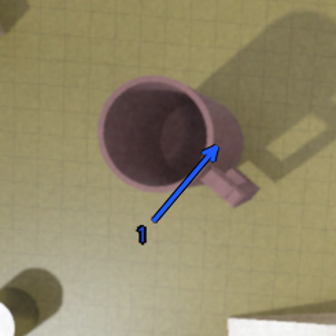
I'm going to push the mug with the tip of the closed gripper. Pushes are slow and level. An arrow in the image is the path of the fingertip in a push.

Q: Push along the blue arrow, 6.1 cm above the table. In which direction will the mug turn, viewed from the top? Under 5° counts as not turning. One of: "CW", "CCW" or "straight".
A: CCW
